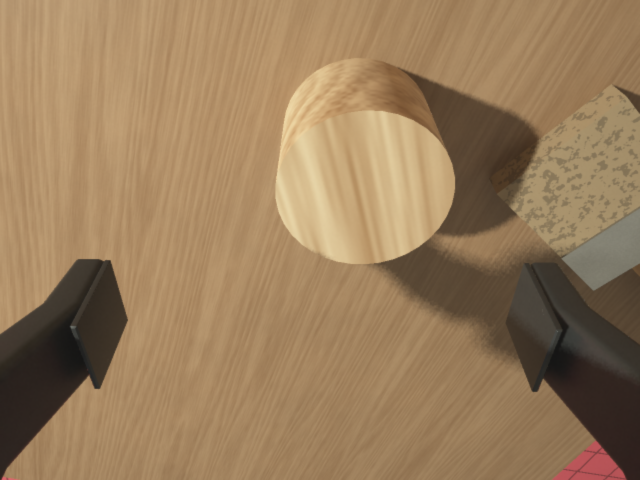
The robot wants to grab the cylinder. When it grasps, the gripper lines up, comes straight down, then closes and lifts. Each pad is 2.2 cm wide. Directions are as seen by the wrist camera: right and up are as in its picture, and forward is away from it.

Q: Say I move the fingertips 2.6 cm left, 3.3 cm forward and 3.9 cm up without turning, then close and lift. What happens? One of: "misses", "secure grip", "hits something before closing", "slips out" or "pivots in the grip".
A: hits something before closing
